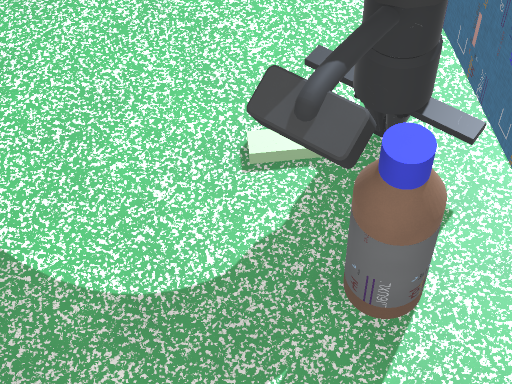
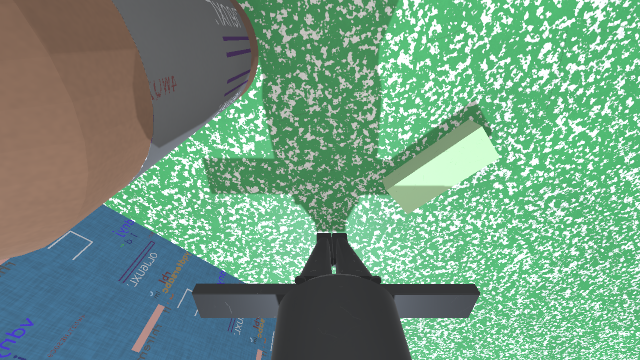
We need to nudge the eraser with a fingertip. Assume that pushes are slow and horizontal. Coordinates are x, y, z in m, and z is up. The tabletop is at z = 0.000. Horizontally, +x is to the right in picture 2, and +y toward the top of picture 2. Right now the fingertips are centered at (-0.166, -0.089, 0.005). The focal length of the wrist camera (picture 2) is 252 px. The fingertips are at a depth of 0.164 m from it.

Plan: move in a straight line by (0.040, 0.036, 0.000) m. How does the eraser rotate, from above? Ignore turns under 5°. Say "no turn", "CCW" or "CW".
no turn

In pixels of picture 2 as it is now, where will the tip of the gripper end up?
(402, 190)

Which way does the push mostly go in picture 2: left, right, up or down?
right

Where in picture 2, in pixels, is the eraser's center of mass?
(436, 169)

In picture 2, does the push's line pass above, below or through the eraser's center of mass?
Through it
